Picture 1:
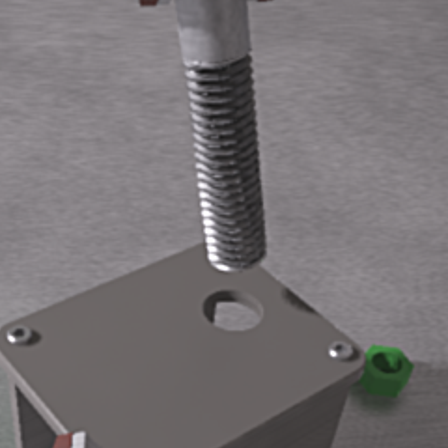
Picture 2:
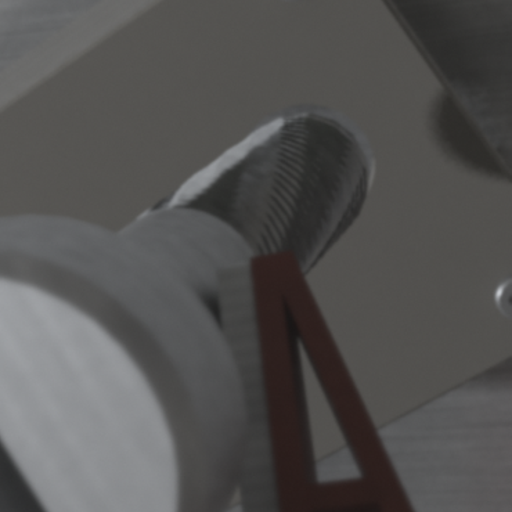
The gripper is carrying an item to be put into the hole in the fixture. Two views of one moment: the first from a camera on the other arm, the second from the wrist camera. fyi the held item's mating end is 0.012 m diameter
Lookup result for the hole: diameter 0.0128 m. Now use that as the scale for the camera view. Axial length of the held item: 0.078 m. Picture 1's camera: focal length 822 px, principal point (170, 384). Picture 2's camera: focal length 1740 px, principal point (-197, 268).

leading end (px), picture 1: (238, 256)
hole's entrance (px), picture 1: (232, 309)
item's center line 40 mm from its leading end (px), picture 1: (216, 55)
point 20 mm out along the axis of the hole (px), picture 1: (244, 230)
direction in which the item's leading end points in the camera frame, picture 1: [0.14, 0.74, 0.65]
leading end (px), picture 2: (304, 176)
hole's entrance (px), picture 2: (305, 167)
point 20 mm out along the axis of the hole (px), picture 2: (303, 235)
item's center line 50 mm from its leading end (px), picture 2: (142, 322)
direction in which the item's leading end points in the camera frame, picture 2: [0.46, -0.24, 0.85]
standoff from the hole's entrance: 11.7 mm
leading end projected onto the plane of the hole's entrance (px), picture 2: (305, 140)
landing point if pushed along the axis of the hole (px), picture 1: (231, 300)
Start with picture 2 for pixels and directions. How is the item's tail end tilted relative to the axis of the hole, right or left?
left
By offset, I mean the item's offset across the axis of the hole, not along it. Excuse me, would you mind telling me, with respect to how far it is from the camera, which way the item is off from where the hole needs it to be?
Too near the camera
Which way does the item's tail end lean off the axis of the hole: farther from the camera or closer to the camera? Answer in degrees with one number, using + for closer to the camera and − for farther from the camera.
5.8
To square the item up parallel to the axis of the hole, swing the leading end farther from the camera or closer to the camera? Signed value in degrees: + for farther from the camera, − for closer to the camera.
-5.8
